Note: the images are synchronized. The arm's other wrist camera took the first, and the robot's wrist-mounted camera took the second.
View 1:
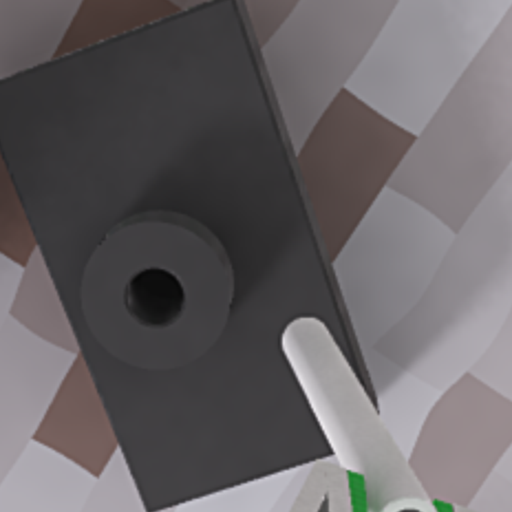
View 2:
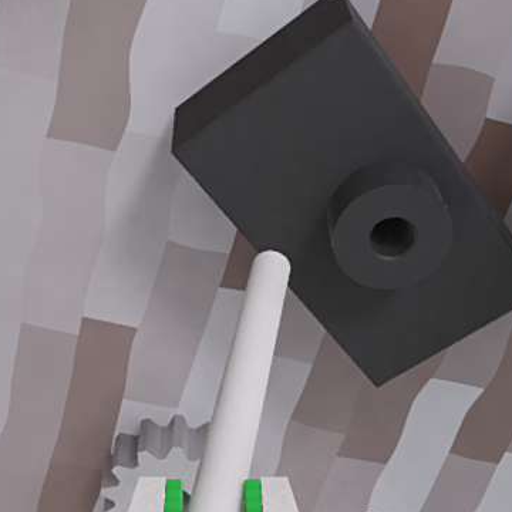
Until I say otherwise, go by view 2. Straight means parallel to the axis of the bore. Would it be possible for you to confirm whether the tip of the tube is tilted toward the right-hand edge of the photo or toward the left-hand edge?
It is tilted toward the right-hand edge.
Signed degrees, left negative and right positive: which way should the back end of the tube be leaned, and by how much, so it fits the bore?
+10°
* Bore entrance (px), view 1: (155, 297)
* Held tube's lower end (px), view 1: (305, 340)
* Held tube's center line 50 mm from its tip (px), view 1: (372, 461)
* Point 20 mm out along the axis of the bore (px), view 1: (141, 328)
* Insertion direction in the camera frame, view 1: [0.03, -0.38, 0.93]
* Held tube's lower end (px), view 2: (271, 267)
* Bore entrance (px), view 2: (392, 238)
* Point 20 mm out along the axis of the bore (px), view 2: (410, 294)
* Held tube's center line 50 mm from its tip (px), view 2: (229, 444)
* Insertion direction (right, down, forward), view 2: [0.00, -0.55, 0.84]
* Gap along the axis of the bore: 6.3 mm
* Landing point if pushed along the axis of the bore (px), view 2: (269, 250)
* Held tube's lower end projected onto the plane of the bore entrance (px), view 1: (305, 330)
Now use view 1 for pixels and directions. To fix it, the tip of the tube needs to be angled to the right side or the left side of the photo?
It needs to be angled to the right side.
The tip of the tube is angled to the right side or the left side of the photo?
It is angled to the left side.
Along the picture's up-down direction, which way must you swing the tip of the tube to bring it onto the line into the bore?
Downward
